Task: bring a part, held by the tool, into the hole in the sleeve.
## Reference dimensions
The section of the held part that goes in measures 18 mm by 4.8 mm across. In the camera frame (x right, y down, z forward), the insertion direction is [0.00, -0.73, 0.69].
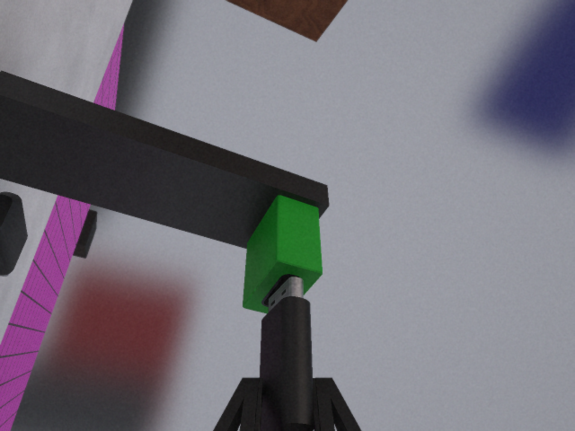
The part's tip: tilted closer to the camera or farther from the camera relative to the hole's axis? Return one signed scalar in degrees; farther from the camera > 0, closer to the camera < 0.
-5
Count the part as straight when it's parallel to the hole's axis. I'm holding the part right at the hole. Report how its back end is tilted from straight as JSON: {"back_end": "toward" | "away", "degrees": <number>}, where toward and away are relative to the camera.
{"back_end": "away", "degrees": 5}
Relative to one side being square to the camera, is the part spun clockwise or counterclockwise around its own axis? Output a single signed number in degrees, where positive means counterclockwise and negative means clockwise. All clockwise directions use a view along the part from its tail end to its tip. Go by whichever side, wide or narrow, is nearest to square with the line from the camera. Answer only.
-25
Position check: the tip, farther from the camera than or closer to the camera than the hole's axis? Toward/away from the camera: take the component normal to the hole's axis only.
Closer
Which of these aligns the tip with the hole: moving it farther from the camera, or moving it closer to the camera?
Farther
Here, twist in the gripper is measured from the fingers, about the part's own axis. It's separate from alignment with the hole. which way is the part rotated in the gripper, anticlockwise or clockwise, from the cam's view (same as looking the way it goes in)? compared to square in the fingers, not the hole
clockwise
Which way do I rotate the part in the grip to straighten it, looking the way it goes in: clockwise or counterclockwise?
counterclockwise
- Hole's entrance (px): (280, 291)
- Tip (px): (285, 289)
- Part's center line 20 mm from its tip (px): (285, 351)
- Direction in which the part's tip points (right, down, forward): [0.00, -0.79, 0.61]
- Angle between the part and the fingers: 34°
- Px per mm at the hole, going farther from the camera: 1.8
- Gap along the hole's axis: 1 mm
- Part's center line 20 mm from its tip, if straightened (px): (285, 348)
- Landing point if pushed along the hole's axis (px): (285, 286)
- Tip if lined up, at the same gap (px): (280, 294)
